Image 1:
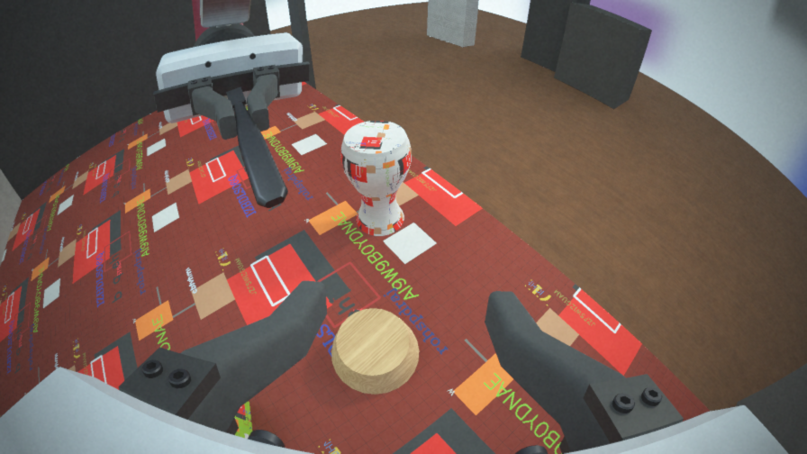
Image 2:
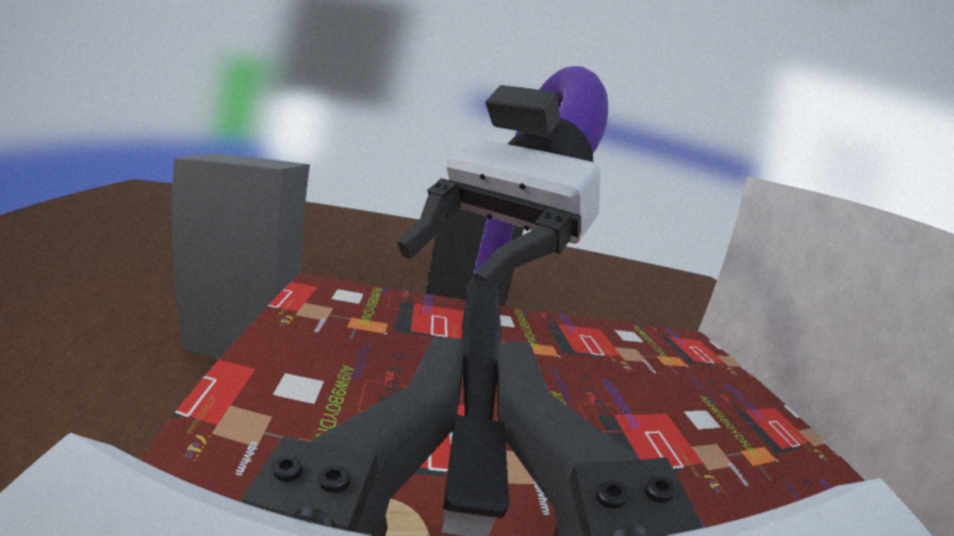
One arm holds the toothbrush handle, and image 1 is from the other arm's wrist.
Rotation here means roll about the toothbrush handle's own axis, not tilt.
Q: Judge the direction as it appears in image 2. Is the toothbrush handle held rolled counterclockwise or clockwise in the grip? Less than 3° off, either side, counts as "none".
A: Clockwise
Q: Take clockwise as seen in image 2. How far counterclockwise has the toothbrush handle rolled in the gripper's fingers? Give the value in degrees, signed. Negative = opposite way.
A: -9
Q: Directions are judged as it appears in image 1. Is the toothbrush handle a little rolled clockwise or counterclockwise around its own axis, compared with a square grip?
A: Counterclockwise
